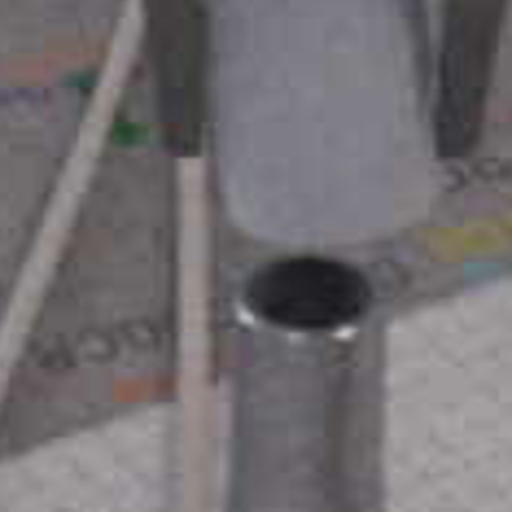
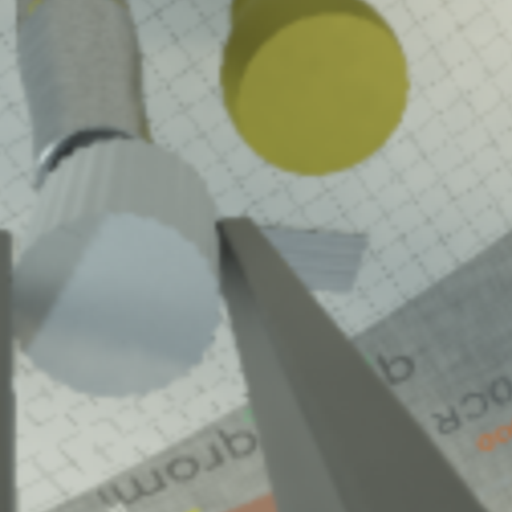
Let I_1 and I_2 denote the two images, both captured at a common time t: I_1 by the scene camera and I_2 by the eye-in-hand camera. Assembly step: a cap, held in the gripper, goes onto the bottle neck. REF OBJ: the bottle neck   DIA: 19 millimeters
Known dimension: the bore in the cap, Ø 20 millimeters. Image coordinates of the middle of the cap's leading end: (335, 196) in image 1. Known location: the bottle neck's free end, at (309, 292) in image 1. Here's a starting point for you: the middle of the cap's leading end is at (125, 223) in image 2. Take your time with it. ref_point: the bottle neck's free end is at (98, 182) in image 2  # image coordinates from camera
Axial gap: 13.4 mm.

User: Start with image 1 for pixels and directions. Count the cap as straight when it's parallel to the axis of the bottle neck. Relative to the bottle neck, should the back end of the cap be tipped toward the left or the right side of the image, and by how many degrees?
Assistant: Toward the right side, 8 degrees
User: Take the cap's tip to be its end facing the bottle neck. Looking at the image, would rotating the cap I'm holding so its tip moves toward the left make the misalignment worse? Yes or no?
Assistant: No
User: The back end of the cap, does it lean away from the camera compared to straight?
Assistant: Yes
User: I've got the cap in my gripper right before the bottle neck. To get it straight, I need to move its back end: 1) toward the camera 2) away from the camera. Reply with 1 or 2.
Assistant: 1
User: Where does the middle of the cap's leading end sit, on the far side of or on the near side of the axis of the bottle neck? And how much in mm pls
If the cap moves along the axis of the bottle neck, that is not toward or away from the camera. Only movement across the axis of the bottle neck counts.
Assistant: Far side, 0.2 mm
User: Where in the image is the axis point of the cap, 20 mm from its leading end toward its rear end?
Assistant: (315, 39)
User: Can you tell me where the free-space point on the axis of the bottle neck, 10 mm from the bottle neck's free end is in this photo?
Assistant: (311, 221)
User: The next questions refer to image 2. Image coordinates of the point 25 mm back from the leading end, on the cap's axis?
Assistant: (114, 299)
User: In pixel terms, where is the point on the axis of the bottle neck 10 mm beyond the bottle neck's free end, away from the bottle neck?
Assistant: (103, 213)
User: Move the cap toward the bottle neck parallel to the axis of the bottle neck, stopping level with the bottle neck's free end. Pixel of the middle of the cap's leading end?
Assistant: (117, 181)
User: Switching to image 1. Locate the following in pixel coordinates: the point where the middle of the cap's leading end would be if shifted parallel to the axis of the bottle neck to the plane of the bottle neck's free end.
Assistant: (333, 291)
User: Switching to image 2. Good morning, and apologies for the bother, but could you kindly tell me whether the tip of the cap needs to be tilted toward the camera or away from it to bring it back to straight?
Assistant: Toward
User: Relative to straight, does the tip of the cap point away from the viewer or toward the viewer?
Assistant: away
